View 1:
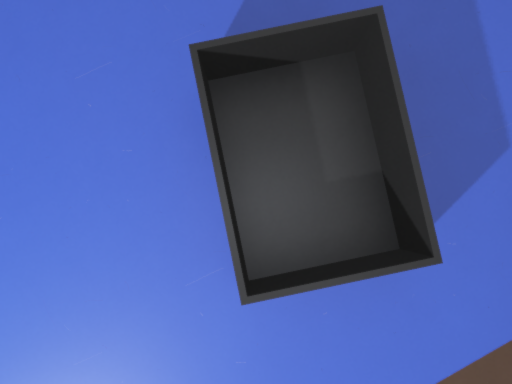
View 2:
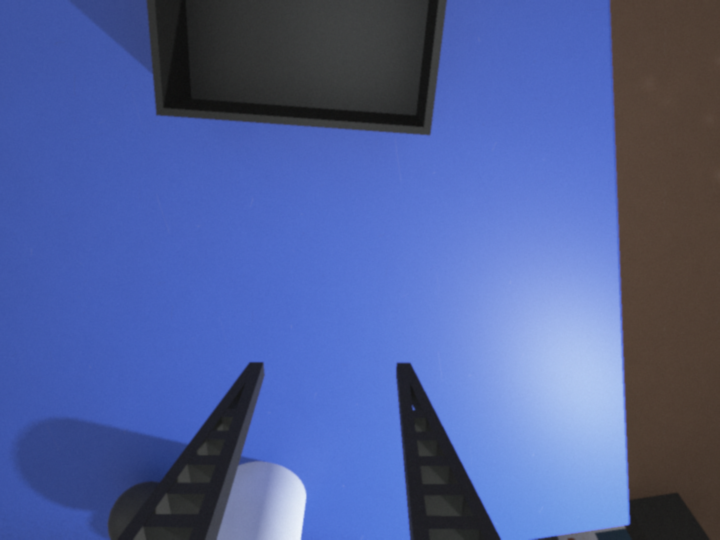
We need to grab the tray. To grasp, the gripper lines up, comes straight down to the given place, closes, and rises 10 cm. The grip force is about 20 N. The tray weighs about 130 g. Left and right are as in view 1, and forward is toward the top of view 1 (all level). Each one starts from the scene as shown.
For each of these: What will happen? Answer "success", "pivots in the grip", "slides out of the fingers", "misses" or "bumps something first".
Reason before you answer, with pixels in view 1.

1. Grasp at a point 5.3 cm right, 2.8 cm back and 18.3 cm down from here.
Open fingertips: (242, 258) and (259, 320)
Their height above the table: 3.1 cm
Way in: a finger hits the tray at (238, 256).
Answer: bumps something first

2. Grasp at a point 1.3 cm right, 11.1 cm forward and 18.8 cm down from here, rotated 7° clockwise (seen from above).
Open fingertips: (182, 33) and (191, 90)
Their height above the table: 2.6 cm
Way in: clear.
Between the pads: nothing. They close 0.3 cm to the side of it.
Answer: misses

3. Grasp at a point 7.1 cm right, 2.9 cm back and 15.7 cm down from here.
Open fingertips: (275, 267) and (295, 337)
Their height above the table: 5.8 cm
Way in: clear.
Between the pads: nothing. They close 0.6 cm short of it.
Answer: misses
